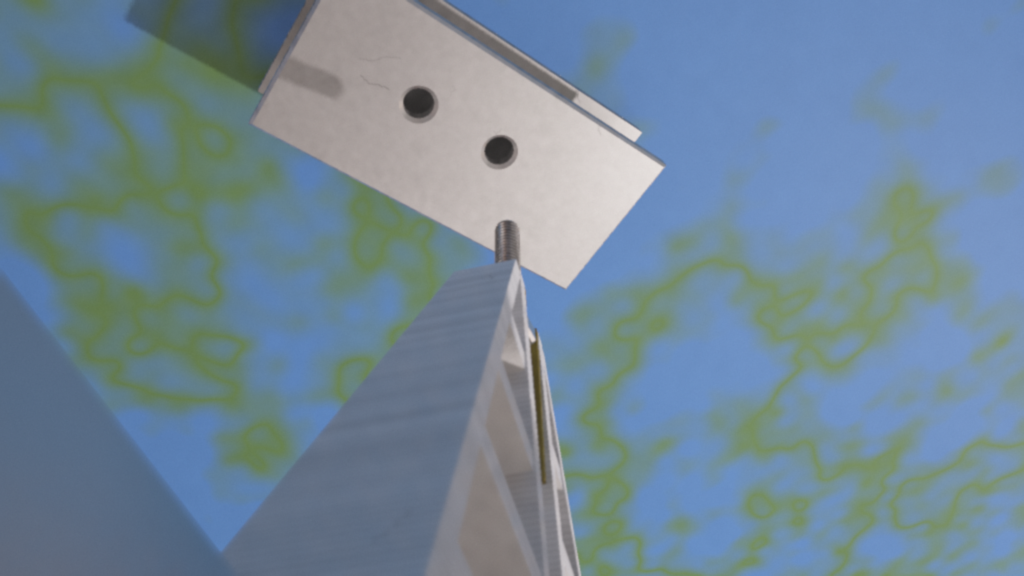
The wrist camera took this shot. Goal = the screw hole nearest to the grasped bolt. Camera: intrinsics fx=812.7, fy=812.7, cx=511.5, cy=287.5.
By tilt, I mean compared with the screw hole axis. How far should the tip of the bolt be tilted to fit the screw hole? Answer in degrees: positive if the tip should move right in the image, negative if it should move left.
-9°

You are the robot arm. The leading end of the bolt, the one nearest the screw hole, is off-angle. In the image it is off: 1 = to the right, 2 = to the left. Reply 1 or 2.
1

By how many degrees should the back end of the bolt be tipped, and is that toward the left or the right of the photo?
9°, toward the right.

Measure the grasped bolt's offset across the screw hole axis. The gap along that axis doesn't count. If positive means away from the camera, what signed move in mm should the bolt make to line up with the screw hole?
-1 mm

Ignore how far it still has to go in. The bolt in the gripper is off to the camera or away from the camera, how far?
Away from the camera, 1 mm.

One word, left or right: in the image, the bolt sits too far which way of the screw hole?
left

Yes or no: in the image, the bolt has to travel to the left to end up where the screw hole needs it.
No

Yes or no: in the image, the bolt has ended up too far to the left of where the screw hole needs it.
Yes
